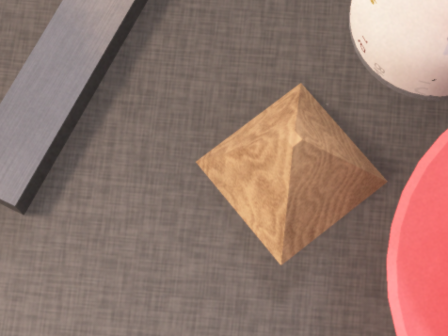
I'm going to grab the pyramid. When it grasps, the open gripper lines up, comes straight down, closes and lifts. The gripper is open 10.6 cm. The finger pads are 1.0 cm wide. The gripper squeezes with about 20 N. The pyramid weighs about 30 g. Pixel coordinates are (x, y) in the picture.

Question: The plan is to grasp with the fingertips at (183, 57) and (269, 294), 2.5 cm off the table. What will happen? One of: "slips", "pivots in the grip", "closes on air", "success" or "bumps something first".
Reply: closes on air
